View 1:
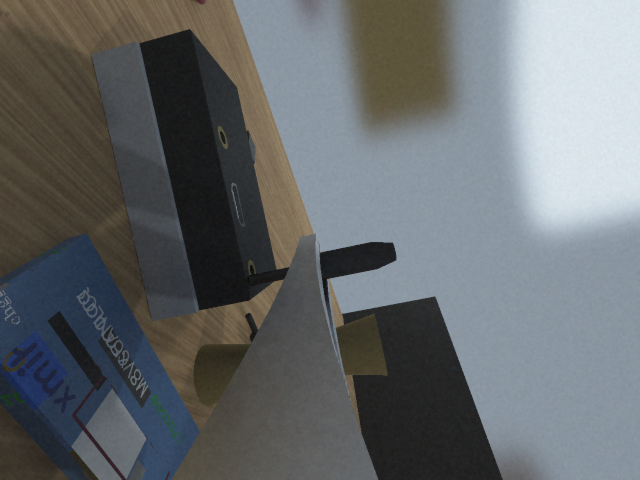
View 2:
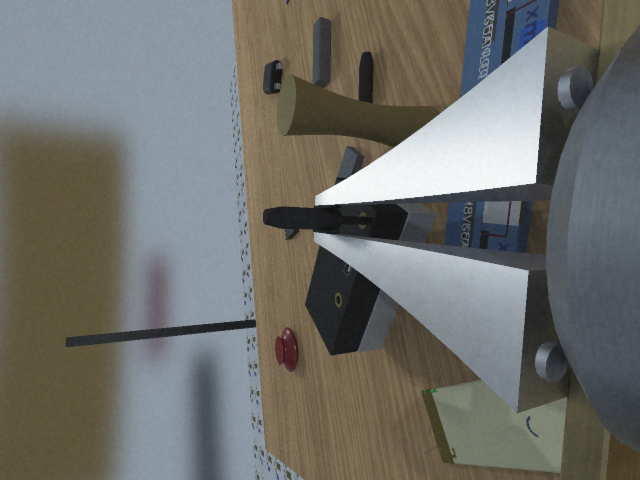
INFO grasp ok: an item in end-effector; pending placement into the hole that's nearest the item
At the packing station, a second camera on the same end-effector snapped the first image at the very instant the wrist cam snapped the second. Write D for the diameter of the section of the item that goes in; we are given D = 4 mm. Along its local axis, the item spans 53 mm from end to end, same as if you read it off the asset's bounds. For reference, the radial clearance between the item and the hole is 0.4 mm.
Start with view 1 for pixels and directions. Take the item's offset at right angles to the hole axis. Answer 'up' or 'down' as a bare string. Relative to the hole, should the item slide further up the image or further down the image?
up

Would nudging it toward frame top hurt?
No

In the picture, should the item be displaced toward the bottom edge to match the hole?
No

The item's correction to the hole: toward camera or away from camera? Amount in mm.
Away from camera, 5.8 mm.

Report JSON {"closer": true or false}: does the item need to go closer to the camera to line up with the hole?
{"closer": false}

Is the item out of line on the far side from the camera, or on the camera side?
On the camera side, 5.8 mm.
